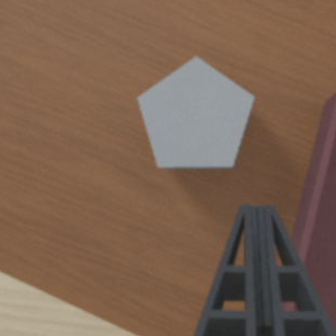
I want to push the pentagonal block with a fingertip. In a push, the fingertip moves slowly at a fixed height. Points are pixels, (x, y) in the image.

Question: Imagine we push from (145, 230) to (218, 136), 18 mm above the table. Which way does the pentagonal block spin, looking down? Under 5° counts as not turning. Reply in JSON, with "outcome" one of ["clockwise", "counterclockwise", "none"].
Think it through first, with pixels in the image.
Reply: In the image, it goes mostly up.
The center of mass is at (198, 120).
The push's line passes right of the center of mass.
Pushing up, right of the center of mass, turns it counterclockwise.
Answer: {"outcome": "counterclockwise"}
